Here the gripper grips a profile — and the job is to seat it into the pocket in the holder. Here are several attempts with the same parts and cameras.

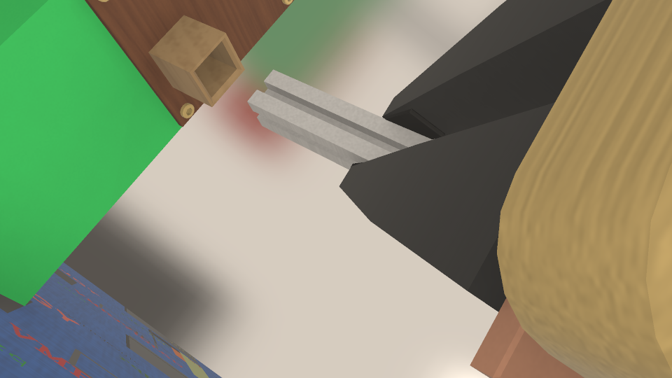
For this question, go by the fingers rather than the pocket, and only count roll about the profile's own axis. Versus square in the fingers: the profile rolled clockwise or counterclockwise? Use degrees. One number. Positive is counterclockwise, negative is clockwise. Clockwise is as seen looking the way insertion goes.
-7.2
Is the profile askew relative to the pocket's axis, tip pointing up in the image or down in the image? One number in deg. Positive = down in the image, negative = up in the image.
0.0
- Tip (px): [267, 98]

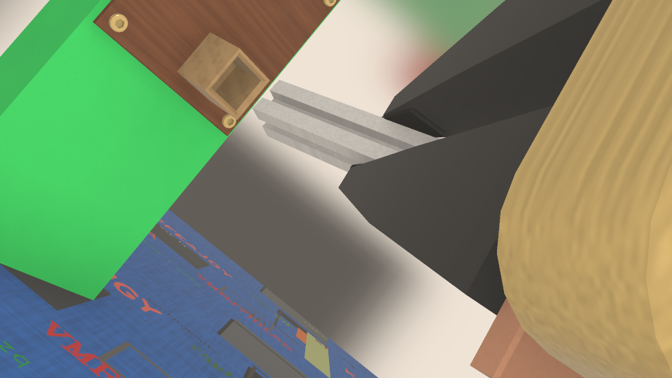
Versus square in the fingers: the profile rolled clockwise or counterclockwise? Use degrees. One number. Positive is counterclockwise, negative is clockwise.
-13.3
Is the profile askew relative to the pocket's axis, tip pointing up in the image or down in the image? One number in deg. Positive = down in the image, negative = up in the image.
7.4
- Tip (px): [273, 108]

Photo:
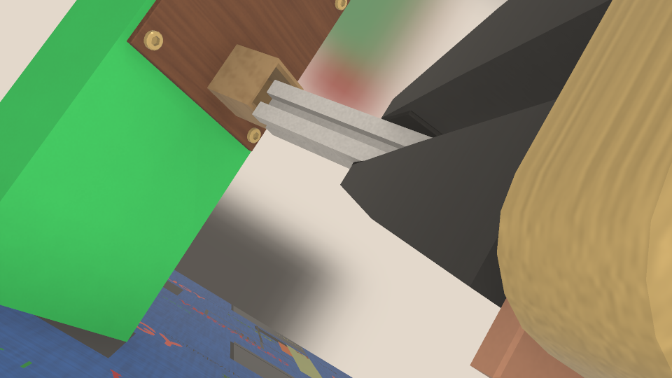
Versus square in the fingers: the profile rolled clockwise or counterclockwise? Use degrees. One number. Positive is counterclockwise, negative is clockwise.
0.0
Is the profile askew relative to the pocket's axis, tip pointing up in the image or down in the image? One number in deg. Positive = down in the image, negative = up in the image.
0.0
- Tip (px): [273, 107]

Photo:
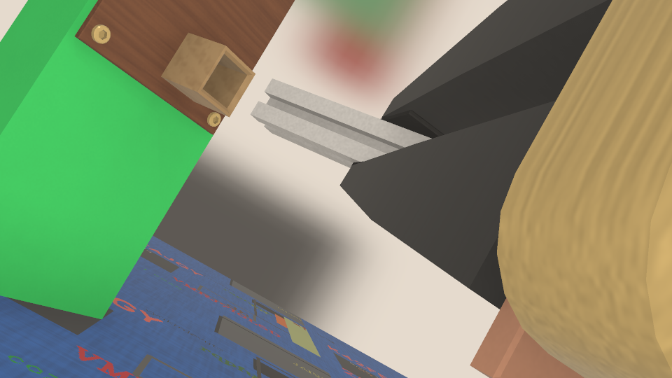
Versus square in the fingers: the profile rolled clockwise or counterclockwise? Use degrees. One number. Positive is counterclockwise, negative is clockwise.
2.7
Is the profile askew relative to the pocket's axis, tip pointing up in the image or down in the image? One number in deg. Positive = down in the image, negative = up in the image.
-0.2
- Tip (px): [271, 106]

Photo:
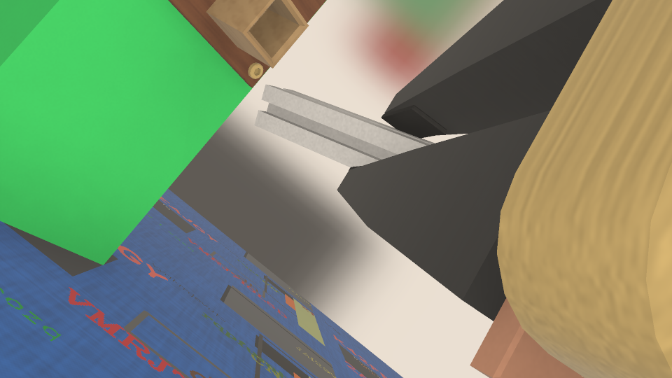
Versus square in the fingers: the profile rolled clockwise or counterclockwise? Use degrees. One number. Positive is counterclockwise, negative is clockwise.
25.8
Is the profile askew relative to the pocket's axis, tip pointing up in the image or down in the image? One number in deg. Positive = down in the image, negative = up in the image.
8.6
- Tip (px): [274, 107]

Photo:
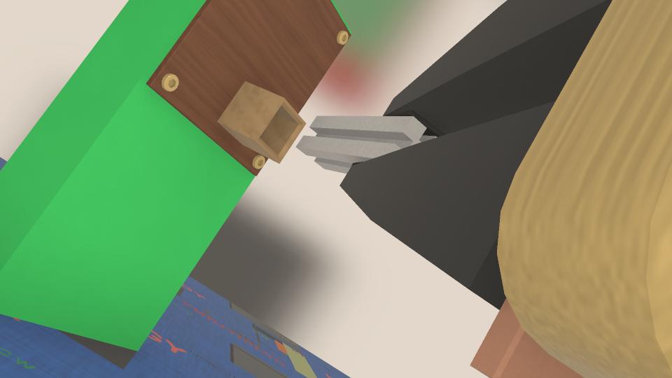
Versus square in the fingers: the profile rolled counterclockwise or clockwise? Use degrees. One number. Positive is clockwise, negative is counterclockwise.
1.0
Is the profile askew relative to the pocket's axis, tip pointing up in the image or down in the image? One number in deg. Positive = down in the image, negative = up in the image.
6.7
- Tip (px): [320, 142]

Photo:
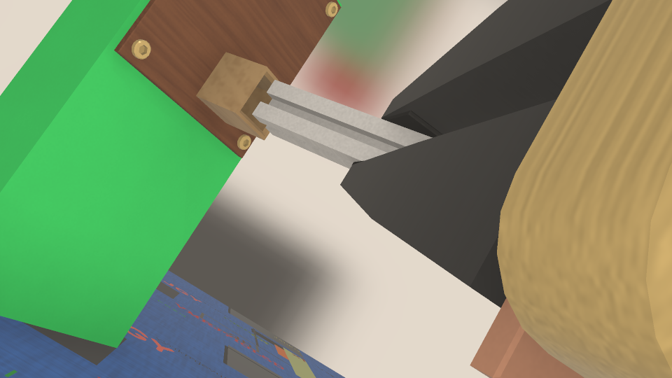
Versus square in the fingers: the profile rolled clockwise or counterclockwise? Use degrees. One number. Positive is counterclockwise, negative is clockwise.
0.0
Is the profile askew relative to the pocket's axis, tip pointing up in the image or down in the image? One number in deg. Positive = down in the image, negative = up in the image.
0.0
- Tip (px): [273, 107]

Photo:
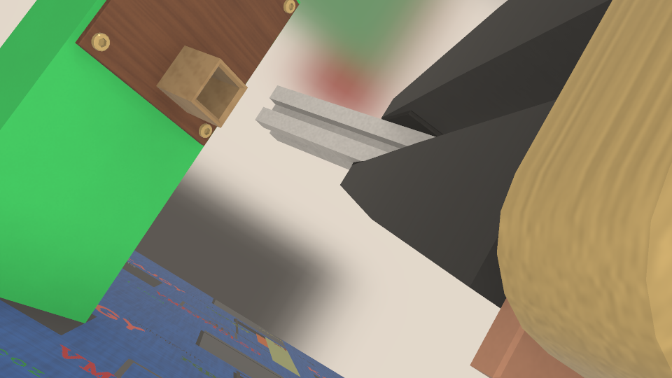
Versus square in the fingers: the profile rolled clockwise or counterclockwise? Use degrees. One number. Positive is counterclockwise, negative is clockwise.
0.0
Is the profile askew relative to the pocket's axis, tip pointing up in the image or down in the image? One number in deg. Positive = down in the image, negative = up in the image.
1.6
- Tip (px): [277, 113]
